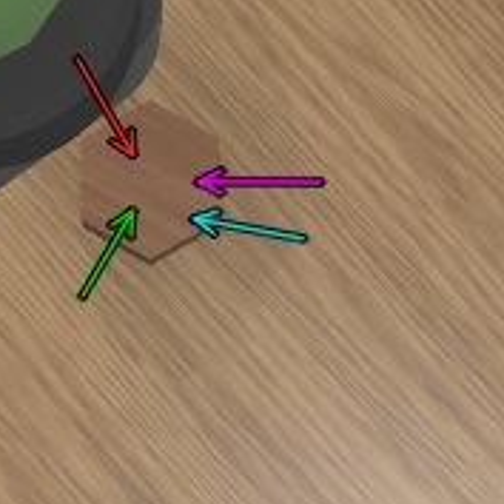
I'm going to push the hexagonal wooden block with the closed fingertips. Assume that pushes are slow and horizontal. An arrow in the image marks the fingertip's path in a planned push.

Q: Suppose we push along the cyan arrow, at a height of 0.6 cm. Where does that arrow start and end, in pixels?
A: From [303, 238] to [194, 218]

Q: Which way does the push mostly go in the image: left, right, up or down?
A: left

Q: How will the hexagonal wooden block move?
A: It slides, and turns clockwise by about 15° (seen from above).
